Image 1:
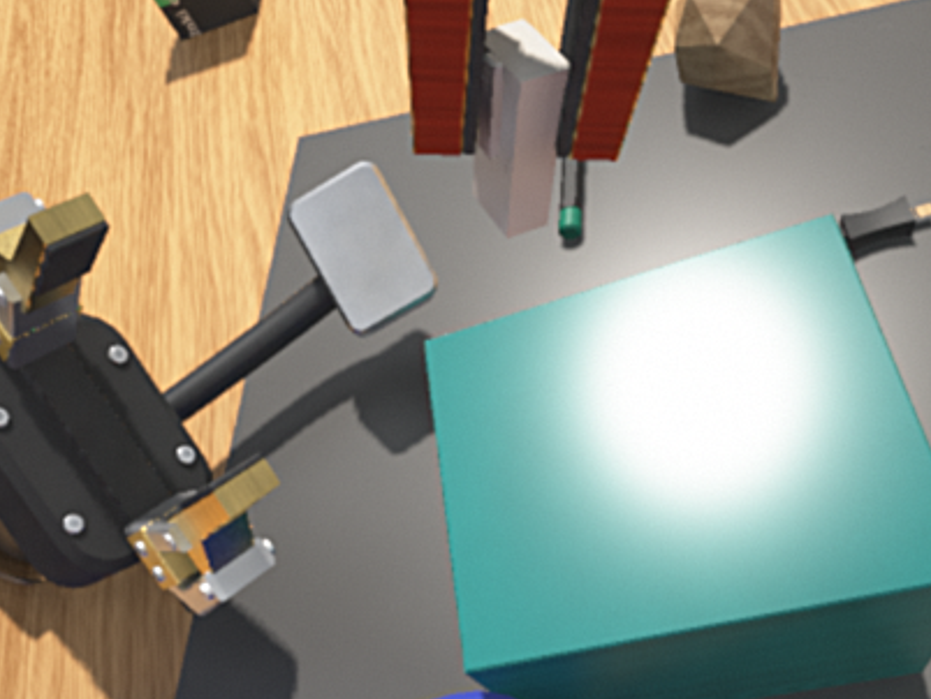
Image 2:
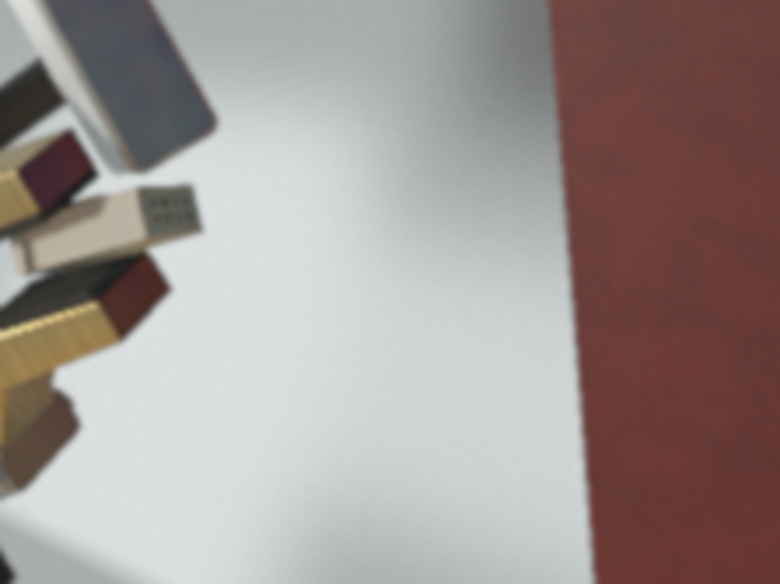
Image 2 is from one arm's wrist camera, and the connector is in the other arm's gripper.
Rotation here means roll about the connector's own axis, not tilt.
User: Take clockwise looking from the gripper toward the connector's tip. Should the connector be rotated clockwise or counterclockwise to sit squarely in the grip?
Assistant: Clockwise
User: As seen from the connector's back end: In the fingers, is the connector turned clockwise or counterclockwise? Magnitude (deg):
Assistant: Counterclockwise, 26°
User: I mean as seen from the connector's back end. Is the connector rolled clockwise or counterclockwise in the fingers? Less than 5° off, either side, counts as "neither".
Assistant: Counterclockwise
